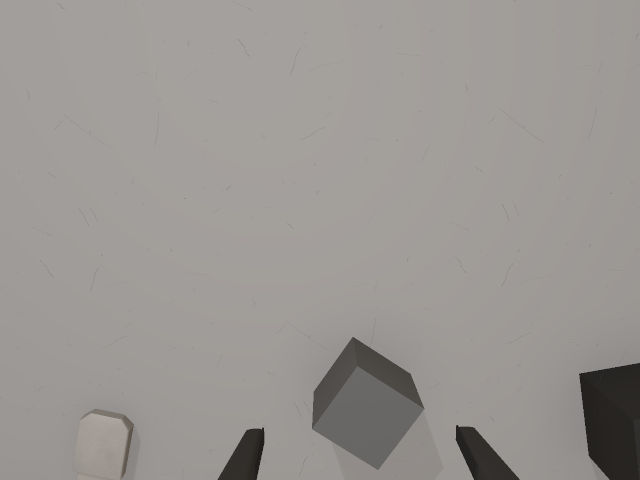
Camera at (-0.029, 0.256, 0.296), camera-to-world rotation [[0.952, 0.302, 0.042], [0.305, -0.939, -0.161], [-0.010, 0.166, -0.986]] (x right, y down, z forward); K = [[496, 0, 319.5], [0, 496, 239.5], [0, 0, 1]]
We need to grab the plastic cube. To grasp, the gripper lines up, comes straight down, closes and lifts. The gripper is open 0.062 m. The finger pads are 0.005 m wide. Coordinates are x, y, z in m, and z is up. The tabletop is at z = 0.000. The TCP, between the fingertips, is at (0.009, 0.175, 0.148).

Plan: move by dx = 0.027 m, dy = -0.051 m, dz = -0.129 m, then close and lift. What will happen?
It's held firmly, and lifts cleanly.

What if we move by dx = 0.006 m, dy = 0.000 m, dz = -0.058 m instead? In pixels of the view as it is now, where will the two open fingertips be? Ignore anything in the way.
(293, 365) and (434, 364)
